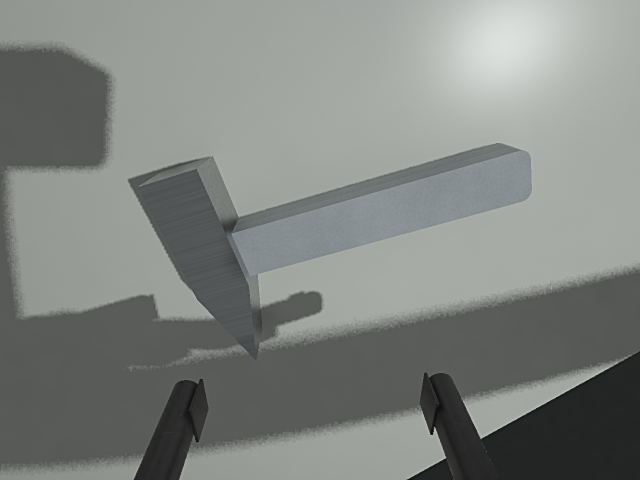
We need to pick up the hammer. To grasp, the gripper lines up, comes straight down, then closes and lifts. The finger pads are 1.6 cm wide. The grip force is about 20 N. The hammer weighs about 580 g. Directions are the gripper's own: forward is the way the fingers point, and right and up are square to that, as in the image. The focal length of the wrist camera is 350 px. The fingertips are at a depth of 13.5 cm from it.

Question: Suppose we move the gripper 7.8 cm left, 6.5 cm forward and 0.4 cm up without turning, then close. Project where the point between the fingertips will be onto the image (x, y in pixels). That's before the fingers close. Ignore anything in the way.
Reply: [169, 292]

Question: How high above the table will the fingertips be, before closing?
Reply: 1.7 cm

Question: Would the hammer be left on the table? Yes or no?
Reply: Yes

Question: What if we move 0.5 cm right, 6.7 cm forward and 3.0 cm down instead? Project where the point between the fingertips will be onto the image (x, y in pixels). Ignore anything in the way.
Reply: [322, 336]

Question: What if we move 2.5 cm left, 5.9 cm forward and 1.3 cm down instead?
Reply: [267, 322]

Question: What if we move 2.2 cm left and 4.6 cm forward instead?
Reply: [268, 318]

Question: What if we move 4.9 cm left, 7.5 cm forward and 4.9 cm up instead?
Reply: [216, 208]

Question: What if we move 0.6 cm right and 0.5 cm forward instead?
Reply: [329, 379]

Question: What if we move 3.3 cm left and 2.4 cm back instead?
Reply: [213, 455]
